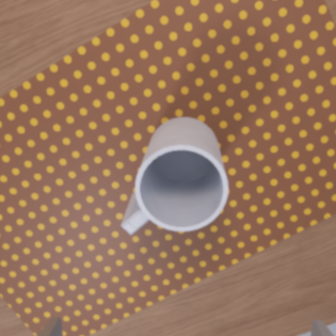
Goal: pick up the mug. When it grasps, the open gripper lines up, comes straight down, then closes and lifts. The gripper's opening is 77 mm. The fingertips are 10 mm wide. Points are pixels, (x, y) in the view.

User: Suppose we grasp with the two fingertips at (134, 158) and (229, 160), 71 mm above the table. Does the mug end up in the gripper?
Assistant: Yes
